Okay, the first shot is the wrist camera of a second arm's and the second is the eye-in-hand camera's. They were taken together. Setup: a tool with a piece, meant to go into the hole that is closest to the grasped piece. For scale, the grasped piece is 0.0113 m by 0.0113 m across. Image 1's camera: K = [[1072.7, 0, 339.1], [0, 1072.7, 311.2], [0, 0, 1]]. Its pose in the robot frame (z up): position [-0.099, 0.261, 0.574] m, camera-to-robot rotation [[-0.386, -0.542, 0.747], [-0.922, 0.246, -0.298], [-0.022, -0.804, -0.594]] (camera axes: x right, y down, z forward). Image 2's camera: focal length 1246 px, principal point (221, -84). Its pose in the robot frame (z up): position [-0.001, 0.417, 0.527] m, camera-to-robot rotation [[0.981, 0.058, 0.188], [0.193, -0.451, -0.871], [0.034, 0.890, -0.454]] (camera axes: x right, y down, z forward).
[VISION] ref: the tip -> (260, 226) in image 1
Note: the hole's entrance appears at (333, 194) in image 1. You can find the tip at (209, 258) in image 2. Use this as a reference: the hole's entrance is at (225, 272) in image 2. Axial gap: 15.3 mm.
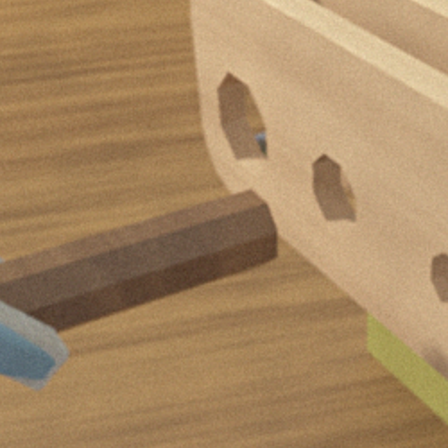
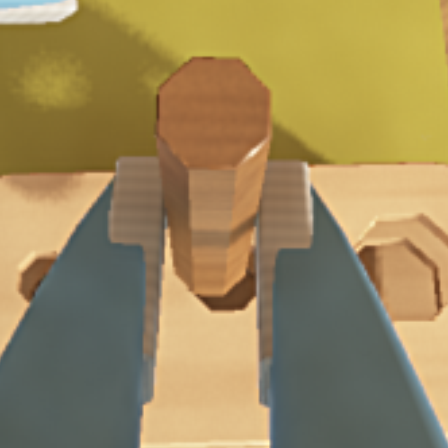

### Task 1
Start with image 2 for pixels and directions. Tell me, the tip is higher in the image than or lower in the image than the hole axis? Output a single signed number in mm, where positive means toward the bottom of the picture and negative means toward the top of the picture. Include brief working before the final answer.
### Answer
Tip at (209, 258), hole at (225, 272)
Gap along the axis ≈ 15.3 mm
Pushed straight in, it lands at (209, 277)
Its miss has a component of 5.7 px toward the bottom of the picture
Scale that way ≈ 5.99 px/mm
Offset = 5.7 / 5.99 = 1.0 mm
So: 1.0

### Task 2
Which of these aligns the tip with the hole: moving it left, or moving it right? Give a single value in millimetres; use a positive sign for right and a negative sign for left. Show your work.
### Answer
Tip at (209, 258), hole at (225, 272)
Gap along the axis ≈ 15.3 mm
Pushed straight in, it lands at (209, 277)
Its miss has a component of 16.3 px left
Scale that way ≈ 5.87 px/mm
Offset = 16.3 / 5.87 = 2.8 mm
So: 2.8

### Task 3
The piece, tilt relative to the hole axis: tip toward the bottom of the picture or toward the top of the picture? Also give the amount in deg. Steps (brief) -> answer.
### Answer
Tip at (209, 258)
50 mm back along its center line: (211, 189)
If it were straight, that would be at (212, 173)
The difference has a component of 15.7 px toward the bottom of the picture
At about 8.01 px/mm, that's 15.7 / 8.01 = 2.0 mm
Its rear end leans asin(2.0 / 50) = 2° that way, so its tip points toward the top of the picture
So: 2° up
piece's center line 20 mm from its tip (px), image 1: (142, 263)
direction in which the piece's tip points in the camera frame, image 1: [0.84, -0.31, 0.45]
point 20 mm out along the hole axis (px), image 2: (227, 246)
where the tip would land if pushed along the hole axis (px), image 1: (342, 197)

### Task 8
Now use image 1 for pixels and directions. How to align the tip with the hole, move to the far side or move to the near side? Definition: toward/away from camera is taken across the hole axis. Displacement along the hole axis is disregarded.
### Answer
far side

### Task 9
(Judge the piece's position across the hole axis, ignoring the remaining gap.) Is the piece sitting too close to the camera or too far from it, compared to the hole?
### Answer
Too close
